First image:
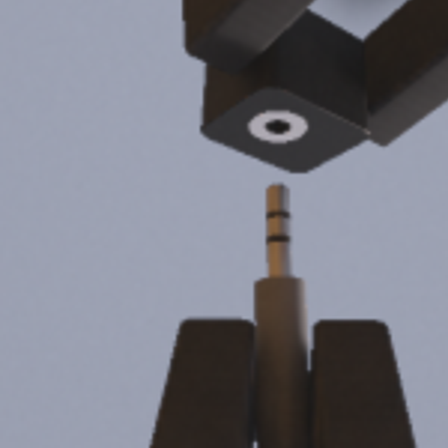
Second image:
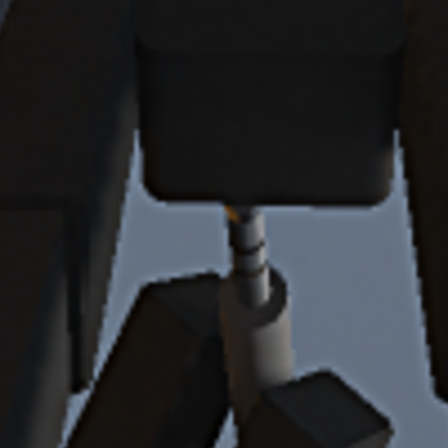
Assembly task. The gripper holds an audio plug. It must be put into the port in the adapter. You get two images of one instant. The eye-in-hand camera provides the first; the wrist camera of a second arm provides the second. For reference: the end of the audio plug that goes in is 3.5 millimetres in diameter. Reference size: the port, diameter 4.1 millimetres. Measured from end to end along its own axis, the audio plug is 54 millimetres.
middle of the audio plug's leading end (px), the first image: (277, 187)
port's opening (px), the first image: (278, 126)
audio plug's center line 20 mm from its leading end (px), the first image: (281, 328)
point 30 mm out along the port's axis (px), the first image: (275, 325)
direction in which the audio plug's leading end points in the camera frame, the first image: [-0.02, -0.88, 0.47]
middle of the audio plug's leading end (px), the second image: (243, 203)
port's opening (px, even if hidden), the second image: (242, 129)
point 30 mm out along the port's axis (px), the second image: (240, 339)
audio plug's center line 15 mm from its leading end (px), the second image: (253, 301)
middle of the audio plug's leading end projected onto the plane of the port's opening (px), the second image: (243, 128)
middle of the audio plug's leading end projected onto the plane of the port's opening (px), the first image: (277, 127)
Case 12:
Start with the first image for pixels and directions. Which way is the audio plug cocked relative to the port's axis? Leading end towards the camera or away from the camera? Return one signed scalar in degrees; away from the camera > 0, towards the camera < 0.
-4.0
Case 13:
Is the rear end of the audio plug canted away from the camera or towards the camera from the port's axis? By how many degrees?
away, 4.0°
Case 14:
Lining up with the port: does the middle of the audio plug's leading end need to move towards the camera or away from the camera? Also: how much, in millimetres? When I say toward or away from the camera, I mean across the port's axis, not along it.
towards, 0.3 mm
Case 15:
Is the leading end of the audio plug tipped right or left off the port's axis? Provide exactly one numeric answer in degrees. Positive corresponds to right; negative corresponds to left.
-2.1
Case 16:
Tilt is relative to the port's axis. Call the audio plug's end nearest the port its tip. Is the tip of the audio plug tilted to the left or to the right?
The tip is tilted to the left.
